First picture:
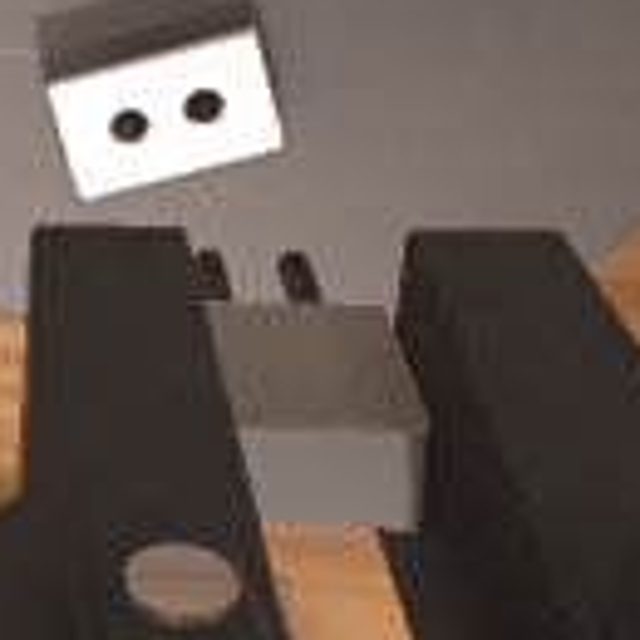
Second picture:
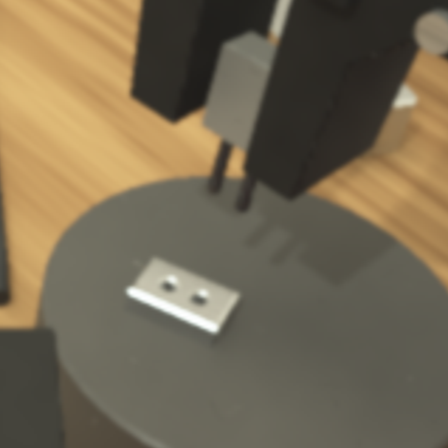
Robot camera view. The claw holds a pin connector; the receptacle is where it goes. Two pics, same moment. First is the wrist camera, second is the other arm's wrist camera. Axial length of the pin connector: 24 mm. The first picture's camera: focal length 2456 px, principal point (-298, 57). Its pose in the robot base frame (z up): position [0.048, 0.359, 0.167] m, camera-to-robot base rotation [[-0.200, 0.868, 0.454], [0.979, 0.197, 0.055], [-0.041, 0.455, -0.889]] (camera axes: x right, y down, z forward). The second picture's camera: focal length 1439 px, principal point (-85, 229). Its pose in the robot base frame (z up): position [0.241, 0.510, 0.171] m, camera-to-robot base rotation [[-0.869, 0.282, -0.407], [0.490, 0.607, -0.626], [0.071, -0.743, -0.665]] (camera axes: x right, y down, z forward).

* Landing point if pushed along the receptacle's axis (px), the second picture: (199, 298)
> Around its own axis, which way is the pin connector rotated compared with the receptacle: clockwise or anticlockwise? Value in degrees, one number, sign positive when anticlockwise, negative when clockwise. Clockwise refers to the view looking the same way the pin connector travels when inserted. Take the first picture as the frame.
-17
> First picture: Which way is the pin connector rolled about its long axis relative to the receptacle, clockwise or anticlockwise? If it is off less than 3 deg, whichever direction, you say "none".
Clockwise
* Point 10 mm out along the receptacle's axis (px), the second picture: (197, 242)
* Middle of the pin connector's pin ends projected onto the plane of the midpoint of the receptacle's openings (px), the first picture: (204, 108)
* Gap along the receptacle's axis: 19.6 mm
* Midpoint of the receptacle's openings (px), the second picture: (184, 291)
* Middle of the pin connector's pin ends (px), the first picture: (250, 264)
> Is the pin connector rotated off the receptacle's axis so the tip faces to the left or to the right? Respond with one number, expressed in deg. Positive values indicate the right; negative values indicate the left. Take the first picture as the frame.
0
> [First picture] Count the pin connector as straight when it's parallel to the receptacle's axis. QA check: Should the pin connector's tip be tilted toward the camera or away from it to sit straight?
The tip should be tilted 5° toward the camera.
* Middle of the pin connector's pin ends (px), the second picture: (227, 199)
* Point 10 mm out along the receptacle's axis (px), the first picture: (187, 193)
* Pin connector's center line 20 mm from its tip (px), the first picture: (302, 439)
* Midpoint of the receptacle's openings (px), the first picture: (167, 117)
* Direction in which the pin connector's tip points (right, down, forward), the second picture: [-0.11, 0.79, 0.60]
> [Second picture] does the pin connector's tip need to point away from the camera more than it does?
yes
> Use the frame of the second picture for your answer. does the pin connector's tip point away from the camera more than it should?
no
